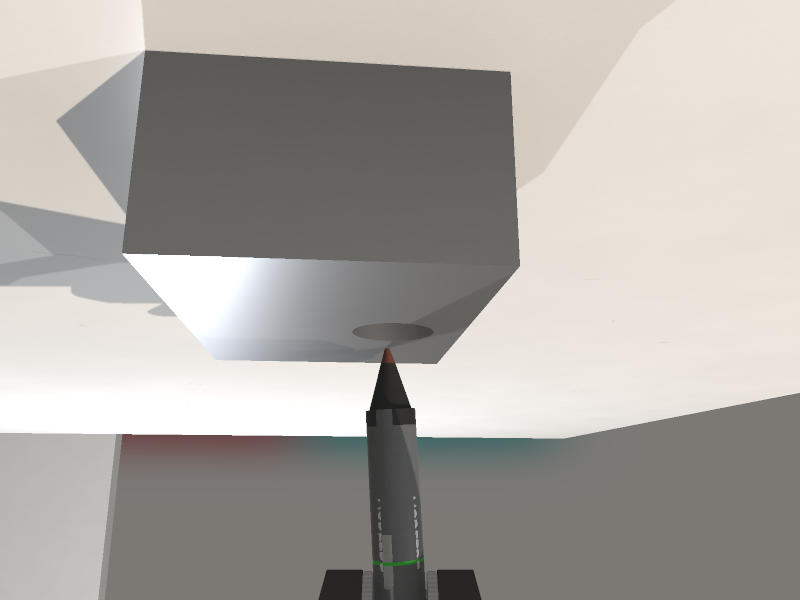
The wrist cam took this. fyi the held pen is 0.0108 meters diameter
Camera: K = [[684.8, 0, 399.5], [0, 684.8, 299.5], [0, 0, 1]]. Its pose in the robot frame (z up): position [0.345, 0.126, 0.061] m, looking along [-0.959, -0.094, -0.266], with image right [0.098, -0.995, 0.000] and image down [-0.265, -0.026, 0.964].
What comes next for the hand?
Tilt the held pen's rear end 3.2° left and 4.2° toward the camera, pivoting on its leading end. Move the held pen 15.4 mm toward the camera. Then guide it straight in.
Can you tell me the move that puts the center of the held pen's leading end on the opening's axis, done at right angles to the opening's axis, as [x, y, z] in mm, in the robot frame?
[15.4, 0.1, 0.0]
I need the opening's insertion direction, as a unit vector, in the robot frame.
[0.00, 0.00, -1.00]
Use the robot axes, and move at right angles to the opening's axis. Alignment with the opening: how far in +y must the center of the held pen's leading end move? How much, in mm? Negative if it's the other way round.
0.1
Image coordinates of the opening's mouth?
(392, 332)
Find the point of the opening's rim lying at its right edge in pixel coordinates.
(433, 332)
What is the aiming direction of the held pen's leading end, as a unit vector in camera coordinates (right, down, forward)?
[-0.06, -0.98, 0.19]
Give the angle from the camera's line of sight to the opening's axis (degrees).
77.3
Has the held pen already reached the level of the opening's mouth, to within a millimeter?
Yes
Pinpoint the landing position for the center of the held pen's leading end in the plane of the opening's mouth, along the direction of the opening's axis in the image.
(387, 347)
